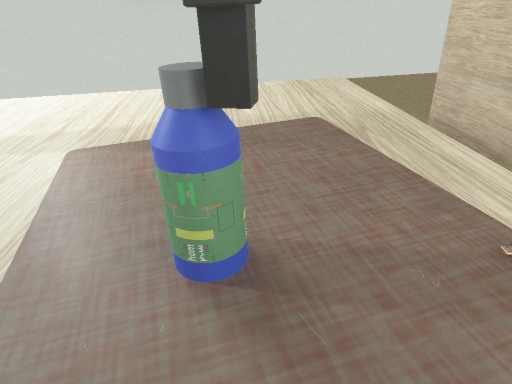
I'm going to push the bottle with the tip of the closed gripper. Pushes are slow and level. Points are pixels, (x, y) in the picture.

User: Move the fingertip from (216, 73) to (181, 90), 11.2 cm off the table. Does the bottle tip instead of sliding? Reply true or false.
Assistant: true
